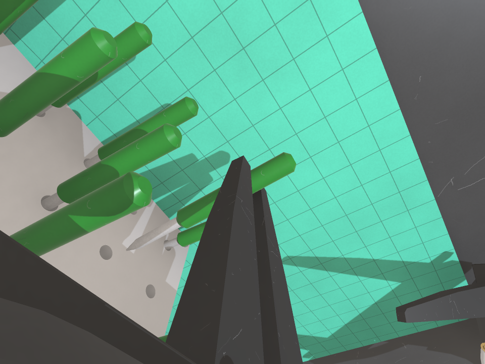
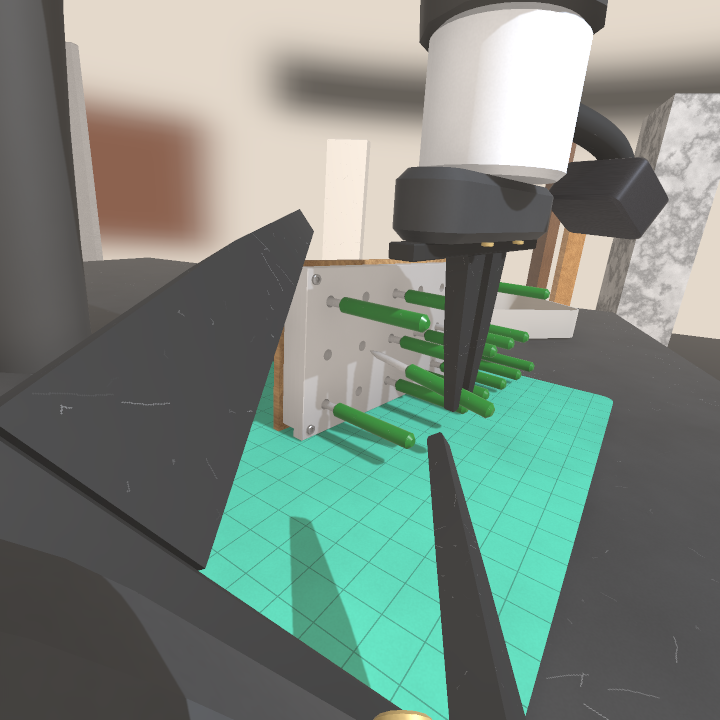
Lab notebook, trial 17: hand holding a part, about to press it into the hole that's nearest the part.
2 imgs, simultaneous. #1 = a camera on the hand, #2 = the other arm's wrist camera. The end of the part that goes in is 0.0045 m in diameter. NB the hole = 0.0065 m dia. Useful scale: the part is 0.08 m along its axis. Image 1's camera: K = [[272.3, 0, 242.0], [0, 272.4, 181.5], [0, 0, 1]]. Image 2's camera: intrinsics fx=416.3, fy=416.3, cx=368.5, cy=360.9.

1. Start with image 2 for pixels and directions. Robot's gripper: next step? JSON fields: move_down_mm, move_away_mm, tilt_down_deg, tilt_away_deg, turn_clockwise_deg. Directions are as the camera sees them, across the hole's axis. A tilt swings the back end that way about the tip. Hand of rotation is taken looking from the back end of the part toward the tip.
{"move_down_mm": -1.4, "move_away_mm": 2.9, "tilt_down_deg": -8, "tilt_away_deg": -4, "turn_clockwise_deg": 0}
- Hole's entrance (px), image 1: x=106, y=252
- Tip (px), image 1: x=126, y=250
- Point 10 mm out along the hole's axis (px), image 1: x=123, y=244
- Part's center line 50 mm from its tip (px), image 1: x=226, y=195
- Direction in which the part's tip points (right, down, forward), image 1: [-0.86, 0.47, 0.17]
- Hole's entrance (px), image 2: x=362, y=345
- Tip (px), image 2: x=370, y=350
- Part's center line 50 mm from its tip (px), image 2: x=441, y=386
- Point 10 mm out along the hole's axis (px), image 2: x=375, y=349
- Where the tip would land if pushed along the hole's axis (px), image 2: x=358, y=347
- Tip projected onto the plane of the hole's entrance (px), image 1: x=111, y=256
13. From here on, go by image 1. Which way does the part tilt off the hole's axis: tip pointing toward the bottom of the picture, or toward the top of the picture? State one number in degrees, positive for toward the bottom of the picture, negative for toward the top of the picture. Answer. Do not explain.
+5
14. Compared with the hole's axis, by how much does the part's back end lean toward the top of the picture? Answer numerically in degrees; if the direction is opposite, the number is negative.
+5
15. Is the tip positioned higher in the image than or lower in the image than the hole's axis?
Lower
